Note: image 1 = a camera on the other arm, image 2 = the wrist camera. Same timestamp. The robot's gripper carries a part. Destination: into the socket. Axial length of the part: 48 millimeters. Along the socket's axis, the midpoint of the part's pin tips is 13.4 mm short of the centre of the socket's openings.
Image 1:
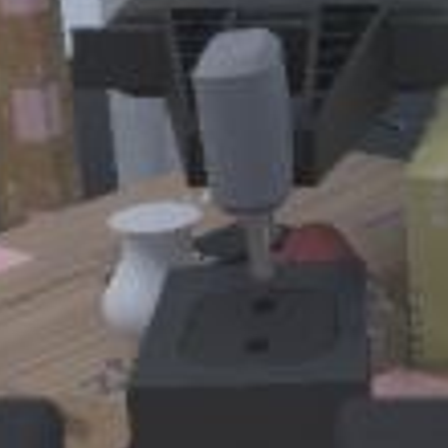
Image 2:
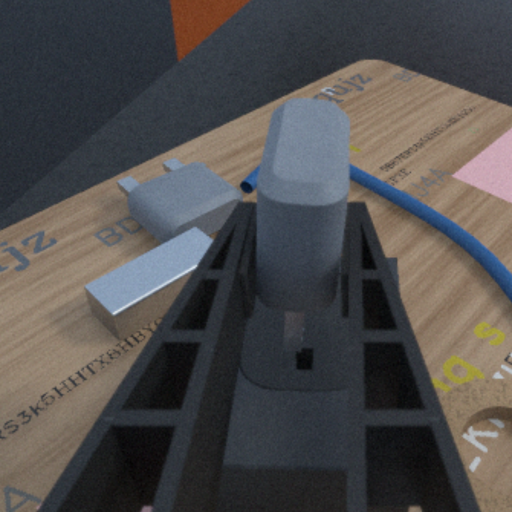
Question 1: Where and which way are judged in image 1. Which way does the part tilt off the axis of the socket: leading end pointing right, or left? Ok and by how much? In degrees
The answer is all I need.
Right, 3 degrees
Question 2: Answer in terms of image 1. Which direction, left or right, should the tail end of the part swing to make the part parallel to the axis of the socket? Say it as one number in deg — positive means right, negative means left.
+3
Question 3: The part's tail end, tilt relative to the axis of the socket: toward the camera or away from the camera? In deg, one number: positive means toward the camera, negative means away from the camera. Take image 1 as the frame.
-1
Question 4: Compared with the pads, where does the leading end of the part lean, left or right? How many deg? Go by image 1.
Right, 6 degrees
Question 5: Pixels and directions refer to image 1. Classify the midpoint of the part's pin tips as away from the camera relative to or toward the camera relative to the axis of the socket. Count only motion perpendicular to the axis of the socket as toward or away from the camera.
Away
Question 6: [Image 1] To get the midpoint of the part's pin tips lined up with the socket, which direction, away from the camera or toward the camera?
Toward
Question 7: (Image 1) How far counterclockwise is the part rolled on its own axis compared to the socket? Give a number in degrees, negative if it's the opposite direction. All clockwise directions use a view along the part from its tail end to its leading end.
0
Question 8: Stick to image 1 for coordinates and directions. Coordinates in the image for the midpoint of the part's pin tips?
(266, 258)
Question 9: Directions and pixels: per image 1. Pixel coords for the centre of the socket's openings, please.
(260, 325)
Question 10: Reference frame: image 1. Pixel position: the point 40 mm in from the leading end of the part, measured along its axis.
(241, 82)
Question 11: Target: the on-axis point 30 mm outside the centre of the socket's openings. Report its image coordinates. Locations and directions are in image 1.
(249, 195)
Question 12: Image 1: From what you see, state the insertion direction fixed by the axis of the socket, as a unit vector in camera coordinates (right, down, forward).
[0.09, 0.96, 0.27]
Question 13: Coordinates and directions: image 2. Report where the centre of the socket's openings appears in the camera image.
(306, 325)
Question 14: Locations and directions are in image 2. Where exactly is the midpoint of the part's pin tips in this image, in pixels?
(296, 305)
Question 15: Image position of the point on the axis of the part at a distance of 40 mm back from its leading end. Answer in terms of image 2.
(305, 171)
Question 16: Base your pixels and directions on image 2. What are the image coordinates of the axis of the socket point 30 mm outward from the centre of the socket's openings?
(306, 238)
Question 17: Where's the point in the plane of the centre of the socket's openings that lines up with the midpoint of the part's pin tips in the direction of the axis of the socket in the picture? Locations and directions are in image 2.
(297, 342)
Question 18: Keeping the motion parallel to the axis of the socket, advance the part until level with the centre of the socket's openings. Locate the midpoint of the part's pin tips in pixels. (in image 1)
(271, 314)
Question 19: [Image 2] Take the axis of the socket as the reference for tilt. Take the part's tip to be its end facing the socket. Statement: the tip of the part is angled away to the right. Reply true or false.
false
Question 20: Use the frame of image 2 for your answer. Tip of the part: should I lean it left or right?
Right.
